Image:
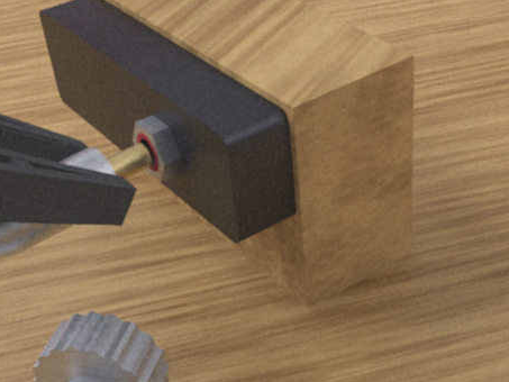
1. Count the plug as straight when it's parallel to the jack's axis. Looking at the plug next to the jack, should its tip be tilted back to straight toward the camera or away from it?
Its tip should be tilted back toward the camera.
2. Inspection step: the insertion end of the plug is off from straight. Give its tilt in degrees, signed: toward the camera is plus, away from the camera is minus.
-5°
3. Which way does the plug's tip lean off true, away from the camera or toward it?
Away
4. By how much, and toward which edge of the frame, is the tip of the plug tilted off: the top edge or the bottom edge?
3° toward the top edge
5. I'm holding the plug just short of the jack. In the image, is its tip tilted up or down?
Up
